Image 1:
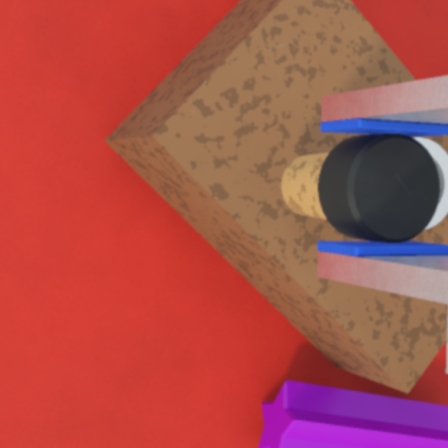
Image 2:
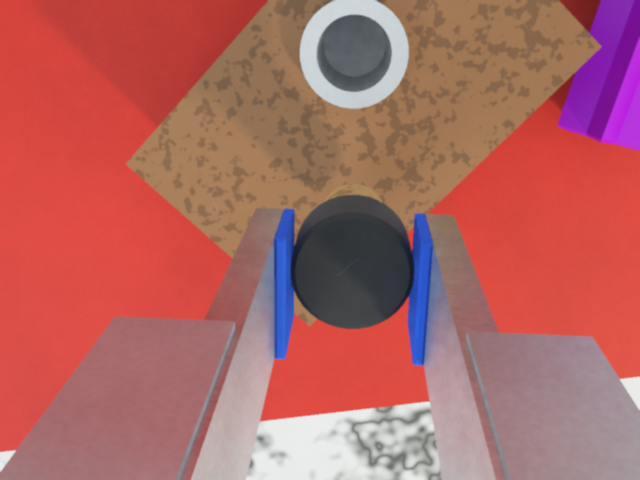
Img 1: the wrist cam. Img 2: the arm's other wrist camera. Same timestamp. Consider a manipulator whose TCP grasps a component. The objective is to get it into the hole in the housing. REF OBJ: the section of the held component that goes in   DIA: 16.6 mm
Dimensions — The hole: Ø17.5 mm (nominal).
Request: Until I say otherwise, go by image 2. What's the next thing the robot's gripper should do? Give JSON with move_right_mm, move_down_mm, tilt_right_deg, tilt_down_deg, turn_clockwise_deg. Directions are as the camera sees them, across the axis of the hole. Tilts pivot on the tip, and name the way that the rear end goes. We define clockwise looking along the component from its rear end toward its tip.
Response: {"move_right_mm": -0.4, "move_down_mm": -36.7, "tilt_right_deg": 0, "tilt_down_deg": 0, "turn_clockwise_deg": 0}
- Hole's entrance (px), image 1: x=418, y=184
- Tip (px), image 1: x=308, y=185
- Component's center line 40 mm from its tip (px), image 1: x=395, y=188
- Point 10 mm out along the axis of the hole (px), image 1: x=439, y=184
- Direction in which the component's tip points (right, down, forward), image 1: [-0.52, -0.02, 0.86]
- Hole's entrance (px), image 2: x=354, y=53
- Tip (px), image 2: x=353, y=214
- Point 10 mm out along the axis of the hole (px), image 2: x=353, y=56
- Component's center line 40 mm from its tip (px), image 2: x=352, y=272
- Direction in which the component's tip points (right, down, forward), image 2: [0.05, -0.30, 0.95]
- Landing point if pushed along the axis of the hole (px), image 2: x=353, y=206
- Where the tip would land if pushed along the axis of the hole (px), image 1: x=296, y=185
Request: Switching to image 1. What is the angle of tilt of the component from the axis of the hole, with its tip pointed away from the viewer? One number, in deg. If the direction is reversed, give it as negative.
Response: 0.0
